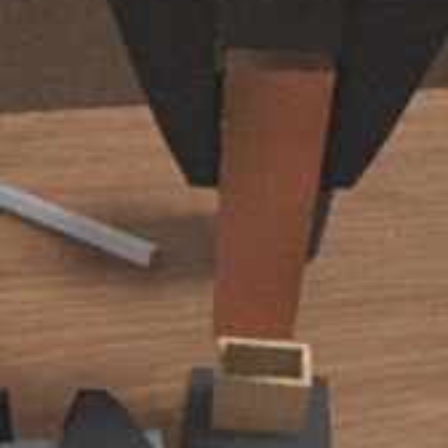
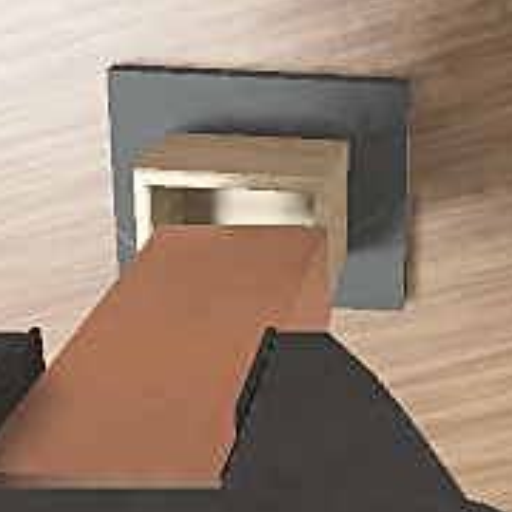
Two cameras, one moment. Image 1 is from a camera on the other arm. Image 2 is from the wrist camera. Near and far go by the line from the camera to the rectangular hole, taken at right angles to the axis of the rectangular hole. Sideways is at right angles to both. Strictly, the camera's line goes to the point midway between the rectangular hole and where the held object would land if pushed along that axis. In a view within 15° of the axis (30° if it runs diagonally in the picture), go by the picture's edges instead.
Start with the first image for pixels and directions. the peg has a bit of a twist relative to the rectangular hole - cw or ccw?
ccw
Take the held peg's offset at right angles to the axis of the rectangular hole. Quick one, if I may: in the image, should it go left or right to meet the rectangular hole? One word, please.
right
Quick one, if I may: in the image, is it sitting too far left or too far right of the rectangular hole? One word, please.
left
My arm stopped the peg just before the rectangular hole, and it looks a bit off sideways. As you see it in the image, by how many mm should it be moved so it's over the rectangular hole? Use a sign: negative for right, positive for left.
-3.6 mm
